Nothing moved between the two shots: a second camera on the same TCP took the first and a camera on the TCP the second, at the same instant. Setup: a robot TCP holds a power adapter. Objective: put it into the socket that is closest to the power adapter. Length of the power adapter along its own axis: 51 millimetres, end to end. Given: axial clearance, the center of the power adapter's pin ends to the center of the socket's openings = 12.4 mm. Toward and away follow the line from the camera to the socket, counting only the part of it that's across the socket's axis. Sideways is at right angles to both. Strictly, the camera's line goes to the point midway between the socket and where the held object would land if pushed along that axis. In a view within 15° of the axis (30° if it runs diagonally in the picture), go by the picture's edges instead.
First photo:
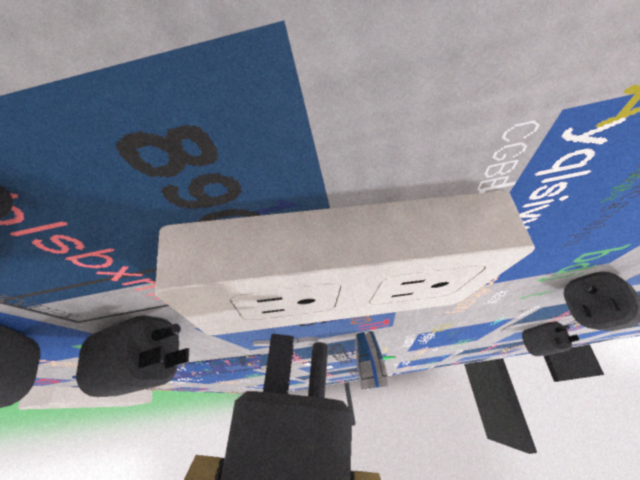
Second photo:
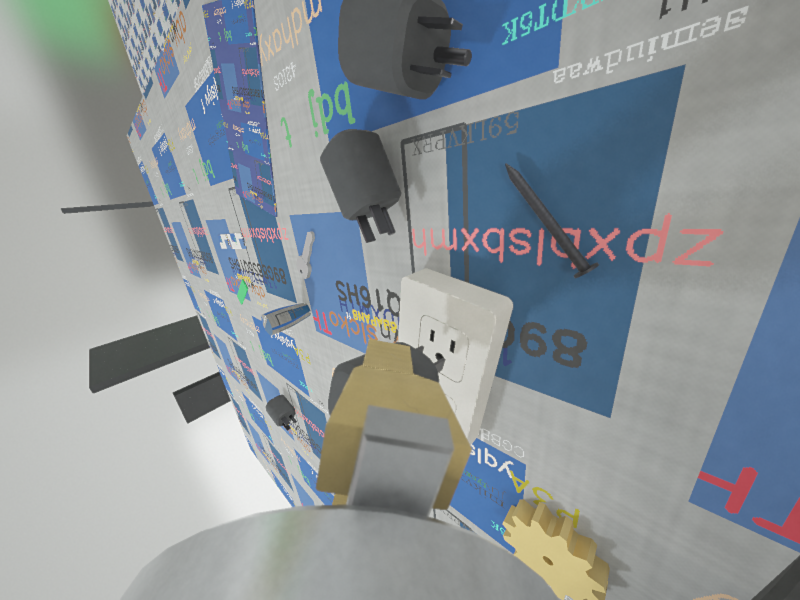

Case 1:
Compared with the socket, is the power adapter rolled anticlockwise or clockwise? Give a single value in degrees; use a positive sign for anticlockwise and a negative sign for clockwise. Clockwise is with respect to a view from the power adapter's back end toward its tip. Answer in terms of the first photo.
-1.8
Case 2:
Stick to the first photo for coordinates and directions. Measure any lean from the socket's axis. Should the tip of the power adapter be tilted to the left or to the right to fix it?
The tip should be tilted to the left.
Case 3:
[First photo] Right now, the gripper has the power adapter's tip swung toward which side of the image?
Right
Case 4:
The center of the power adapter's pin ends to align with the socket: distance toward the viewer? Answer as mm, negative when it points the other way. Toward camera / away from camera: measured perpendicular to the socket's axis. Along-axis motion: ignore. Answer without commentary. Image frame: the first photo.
-2.3
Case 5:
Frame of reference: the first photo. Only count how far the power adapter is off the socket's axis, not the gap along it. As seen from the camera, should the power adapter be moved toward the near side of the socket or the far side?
far
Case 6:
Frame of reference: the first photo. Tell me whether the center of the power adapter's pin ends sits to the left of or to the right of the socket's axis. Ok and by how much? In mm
right, 2.6 mm
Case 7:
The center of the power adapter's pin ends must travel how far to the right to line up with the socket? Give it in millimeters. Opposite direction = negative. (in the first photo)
-2.6
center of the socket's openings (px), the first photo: [287, 303]
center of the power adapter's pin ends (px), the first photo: [300, 341]
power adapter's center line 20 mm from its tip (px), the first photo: [292, 417]
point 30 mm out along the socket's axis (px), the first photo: [298, 408]
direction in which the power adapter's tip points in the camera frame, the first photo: [0.09, -0.89, 0.46]
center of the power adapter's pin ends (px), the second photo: [429, 366]
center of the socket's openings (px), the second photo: [440, 348]
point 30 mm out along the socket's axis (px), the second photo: [403, 377]
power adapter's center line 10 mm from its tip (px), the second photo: [418, 372]
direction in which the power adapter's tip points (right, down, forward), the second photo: [0.63, -0.13, 0.76]
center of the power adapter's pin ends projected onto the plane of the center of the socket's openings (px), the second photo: [443, 354]
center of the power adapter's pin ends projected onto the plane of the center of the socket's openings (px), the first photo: [296, 300]
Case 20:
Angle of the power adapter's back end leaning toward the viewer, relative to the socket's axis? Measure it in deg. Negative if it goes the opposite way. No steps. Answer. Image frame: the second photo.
11.6
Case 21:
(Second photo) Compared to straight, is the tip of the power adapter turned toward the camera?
No
